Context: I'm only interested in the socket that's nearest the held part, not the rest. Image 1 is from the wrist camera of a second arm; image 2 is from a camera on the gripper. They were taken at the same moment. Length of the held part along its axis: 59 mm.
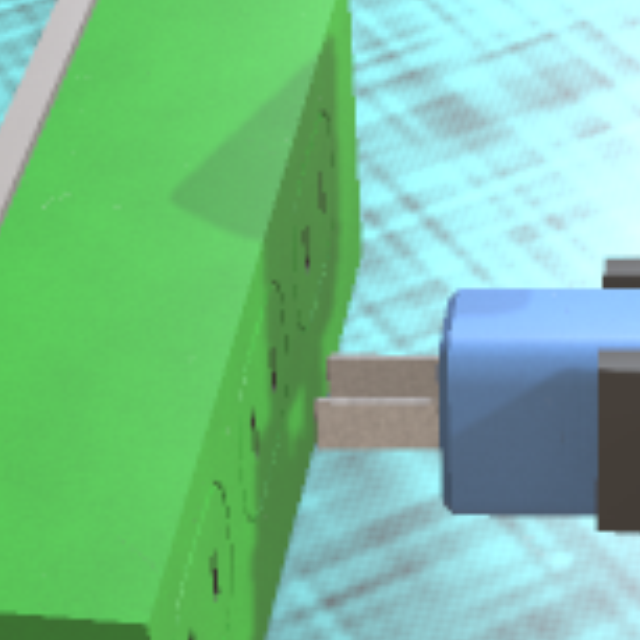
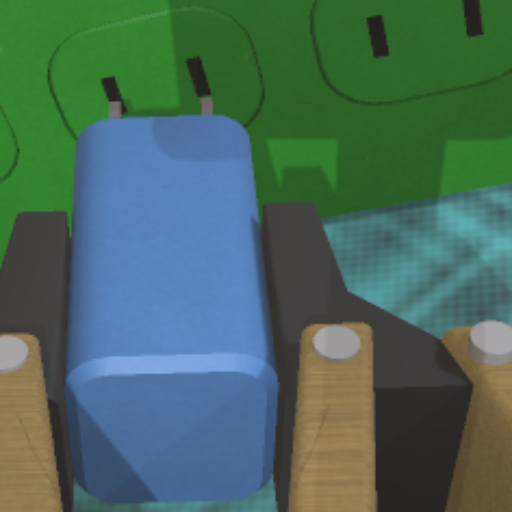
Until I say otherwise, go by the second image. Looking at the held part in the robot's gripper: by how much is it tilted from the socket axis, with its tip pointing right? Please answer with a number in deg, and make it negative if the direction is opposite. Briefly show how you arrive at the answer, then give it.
Tip at (160, 116)
50 mm back along its center line: (170, 378)
If it were straight, that would be at (148, 390)
The difference has a component of 20.6 px right
At about 8.86 px/mm, that's 20.6 / 8.86 = 2.3 mm
Its rear end leans asin(2.3 / 50) = 3° that way, so its tip points left
=> -3

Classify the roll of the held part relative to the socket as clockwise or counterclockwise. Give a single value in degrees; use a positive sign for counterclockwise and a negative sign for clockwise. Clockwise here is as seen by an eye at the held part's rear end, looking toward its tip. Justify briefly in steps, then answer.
Across its tip, its midline runs from (110, 118) to (211, 114)
Matched to the socket, that would run from (112, 128) to (209, 104)
So it's rolled about 15° clockwise
=> -15

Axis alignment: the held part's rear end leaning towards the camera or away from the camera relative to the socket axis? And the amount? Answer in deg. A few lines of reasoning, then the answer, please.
If it were straight, the held part would be seen about 38° from end-on
It's seen about 36° from end-on
Its rear end leans 38 - 36 = 2° towards the camera, so its tip points away from the camera
=> Towards, 2 deg

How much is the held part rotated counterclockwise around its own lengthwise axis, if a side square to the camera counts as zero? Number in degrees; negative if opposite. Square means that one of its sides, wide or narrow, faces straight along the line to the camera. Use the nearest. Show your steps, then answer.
Across its tip, its midline runs from (110, 118) to (211, 114)
Square to the camera, that would run from (110, 118) to (211, 114)
So it's rolled about 0°
=> 0
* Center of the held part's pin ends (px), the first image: (321, 400)
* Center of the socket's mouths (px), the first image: (263, 401)
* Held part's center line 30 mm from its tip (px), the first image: (561, 402)
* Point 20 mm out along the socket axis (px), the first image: (421, 412)
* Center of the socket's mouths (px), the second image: (155, 86)
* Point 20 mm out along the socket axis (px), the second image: (151, 177)
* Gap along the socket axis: 7.2 mm
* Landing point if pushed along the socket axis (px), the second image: (162, 85)
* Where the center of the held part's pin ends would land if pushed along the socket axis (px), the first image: (265, 396)
